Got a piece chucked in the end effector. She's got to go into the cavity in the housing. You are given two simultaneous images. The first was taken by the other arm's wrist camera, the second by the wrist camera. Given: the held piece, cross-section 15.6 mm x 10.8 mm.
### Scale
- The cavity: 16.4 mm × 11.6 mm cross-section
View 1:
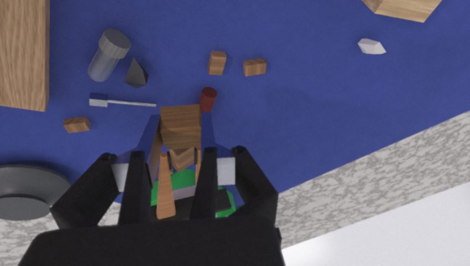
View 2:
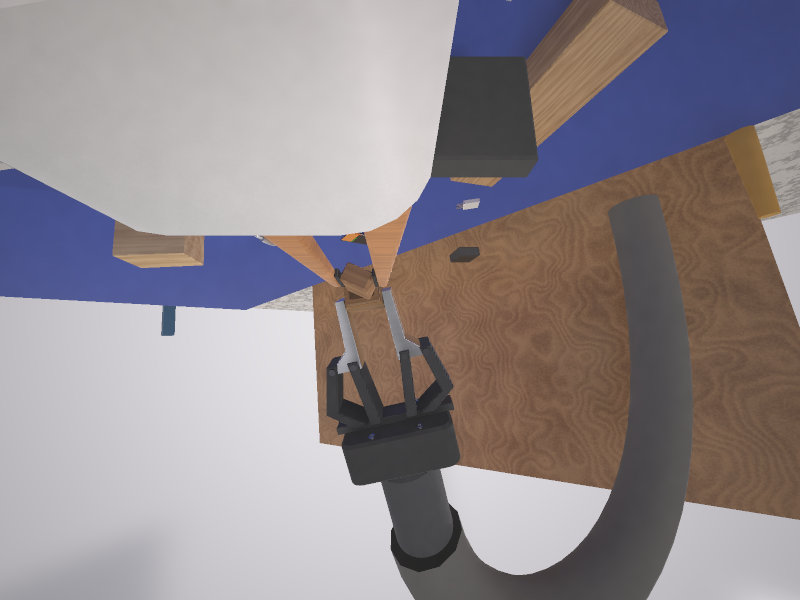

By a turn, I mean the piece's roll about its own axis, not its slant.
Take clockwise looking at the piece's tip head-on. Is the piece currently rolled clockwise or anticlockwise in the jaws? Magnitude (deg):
24° anticlockwise
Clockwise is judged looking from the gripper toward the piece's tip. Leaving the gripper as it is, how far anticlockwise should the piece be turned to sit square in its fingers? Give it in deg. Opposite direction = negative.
24
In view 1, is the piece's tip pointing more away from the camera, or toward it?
toward
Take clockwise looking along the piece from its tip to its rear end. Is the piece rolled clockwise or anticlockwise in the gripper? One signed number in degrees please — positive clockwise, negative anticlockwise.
-24
